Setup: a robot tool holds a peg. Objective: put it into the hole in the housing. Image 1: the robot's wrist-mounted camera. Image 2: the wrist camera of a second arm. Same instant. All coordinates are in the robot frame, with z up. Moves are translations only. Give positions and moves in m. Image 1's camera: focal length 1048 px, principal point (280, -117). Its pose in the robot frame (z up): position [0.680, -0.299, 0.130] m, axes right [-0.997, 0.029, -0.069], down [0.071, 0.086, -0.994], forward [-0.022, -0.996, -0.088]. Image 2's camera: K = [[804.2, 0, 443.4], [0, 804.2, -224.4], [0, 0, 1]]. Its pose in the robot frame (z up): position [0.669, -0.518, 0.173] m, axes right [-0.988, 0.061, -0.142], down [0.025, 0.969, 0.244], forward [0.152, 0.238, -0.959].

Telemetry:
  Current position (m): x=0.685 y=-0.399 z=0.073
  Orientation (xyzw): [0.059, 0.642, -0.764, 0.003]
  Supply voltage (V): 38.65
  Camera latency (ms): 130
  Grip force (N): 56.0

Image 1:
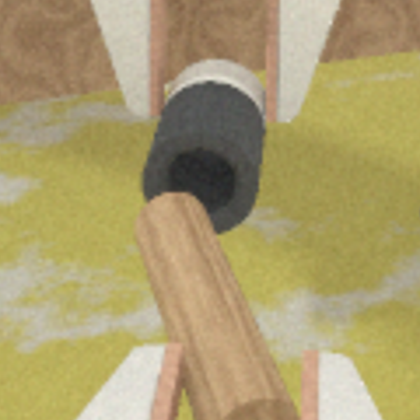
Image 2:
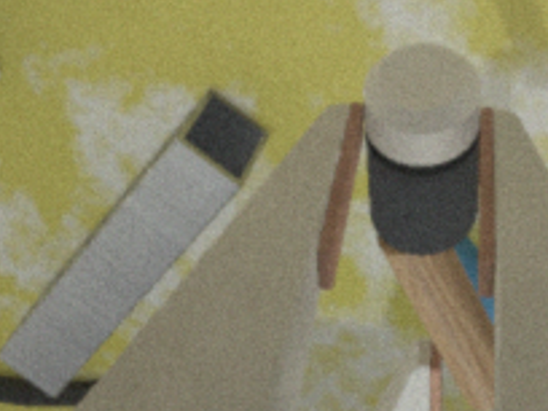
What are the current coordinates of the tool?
x=0.685 y=-0.399 z=0.073
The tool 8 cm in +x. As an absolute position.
x=0.765 y=-0.399 z=0.073
